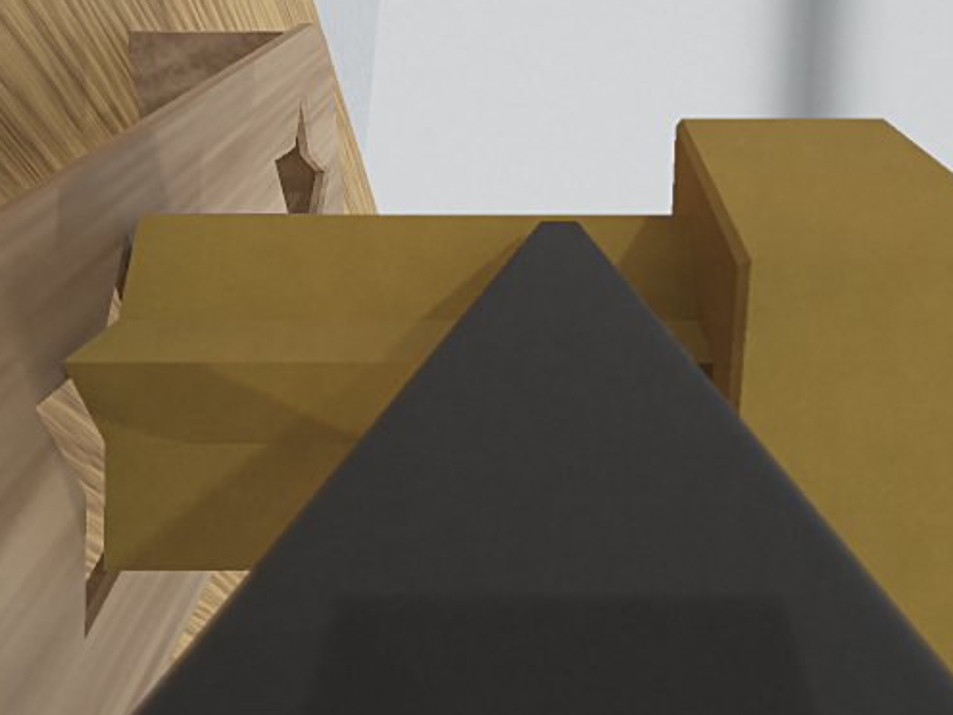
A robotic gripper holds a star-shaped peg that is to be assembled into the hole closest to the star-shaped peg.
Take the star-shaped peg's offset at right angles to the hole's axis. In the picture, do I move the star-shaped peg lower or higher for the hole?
Move it lower in the picture.

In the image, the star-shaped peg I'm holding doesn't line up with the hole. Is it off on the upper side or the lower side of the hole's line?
upper

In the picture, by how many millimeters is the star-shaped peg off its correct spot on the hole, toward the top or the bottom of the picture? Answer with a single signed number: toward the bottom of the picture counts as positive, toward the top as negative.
-5 mm
